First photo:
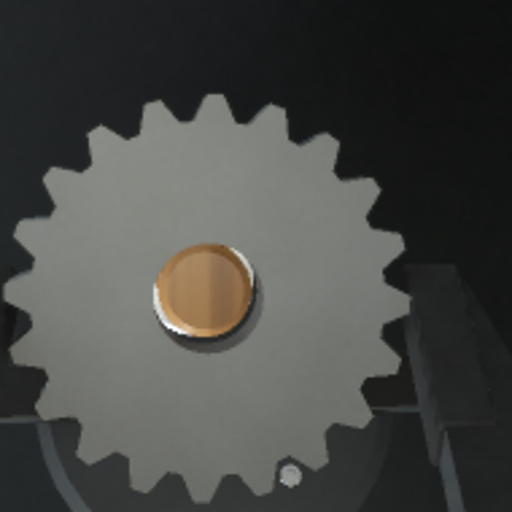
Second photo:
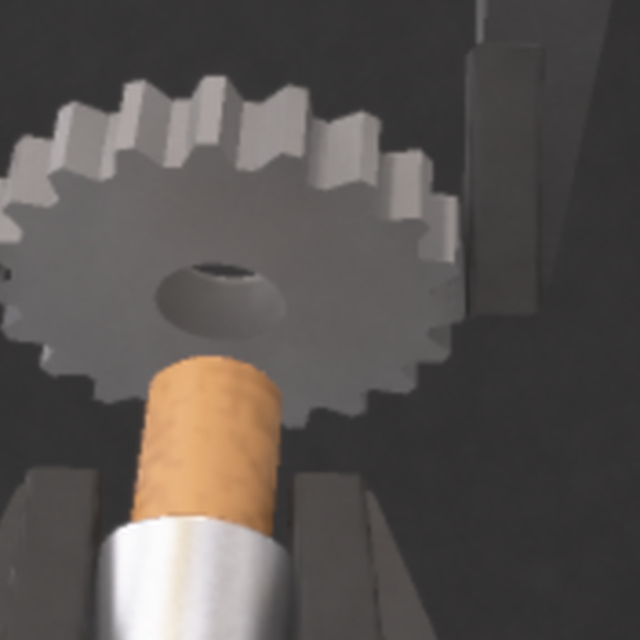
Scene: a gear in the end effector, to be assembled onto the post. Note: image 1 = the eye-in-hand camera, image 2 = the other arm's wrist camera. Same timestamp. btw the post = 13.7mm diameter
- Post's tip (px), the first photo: [205, 290]
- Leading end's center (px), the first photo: [204, 291]
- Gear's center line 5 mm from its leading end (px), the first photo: [206, 295]
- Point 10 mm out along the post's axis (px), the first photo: [209, 298]
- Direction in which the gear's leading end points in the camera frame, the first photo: [-0.04, 0.00, 1.00]
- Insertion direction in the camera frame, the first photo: [-0.04, 0.00, 1.00]
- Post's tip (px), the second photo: [217, 386]
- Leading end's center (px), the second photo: [220, 303]
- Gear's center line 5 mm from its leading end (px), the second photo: [224, 266]
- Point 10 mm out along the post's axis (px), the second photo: [225, 307]
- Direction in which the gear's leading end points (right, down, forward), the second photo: [-0.09, 0.81, -0.57]
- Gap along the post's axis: 11.3 mm
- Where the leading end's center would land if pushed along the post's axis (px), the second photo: [210, 391]
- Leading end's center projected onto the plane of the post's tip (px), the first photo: [200, 282]
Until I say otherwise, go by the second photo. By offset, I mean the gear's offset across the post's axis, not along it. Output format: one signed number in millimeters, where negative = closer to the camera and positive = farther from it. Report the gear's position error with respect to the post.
1.2
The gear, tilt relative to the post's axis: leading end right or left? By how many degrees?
0 degrees
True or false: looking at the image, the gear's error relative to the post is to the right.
False
